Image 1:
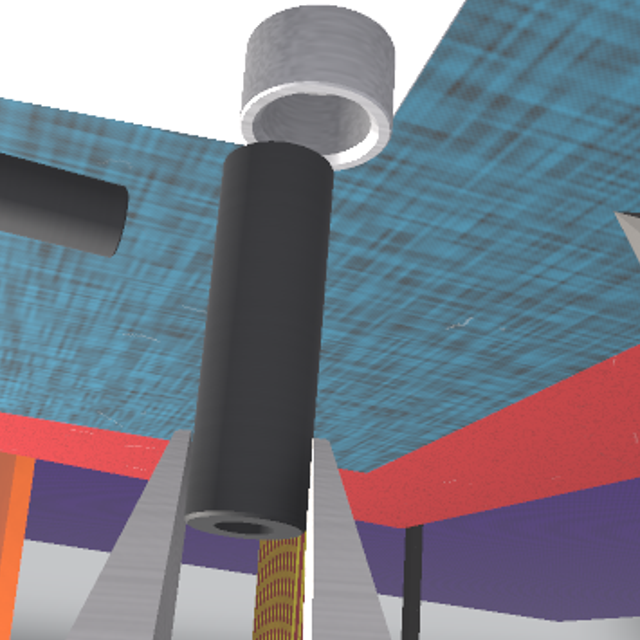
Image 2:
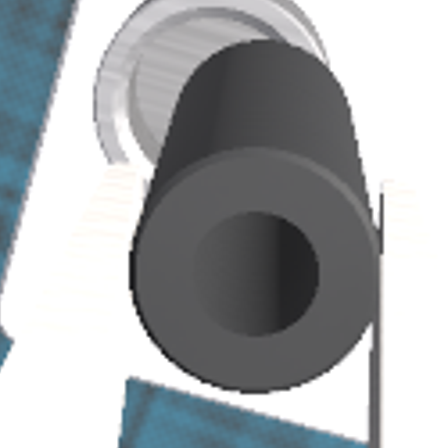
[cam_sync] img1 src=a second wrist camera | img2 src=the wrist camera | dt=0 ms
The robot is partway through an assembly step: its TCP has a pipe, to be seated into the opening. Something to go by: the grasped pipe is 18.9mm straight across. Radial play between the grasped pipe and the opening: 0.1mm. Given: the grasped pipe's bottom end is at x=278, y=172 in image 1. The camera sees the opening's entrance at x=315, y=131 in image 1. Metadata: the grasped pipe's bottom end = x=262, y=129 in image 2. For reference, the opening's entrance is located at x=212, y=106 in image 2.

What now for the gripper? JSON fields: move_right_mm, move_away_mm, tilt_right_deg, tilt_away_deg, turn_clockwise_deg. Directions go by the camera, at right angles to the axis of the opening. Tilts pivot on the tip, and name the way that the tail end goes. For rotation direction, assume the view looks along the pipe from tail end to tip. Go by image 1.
{"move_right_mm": 5.7, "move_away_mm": 0.5, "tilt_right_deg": 1, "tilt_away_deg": 0, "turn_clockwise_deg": 0}
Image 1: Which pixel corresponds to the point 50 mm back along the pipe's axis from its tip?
x=251, y=455
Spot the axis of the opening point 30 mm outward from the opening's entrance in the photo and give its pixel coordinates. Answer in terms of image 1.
x=303, y=291
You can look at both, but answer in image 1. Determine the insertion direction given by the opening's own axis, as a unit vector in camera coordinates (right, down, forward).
[0.08, -0.96, 0.26]
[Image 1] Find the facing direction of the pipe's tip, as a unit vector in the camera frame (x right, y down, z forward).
[0.09, -0.96, 0.26]
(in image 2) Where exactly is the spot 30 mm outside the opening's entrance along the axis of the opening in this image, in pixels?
x=197, y=158
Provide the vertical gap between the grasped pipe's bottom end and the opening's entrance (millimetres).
8.8 mm
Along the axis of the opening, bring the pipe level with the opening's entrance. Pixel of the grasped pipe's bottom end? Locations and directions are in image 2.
x=264, y=114
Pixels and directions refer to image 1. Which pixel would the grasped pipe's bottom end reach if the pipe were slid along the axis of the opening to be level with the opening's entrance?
x=282, y=127
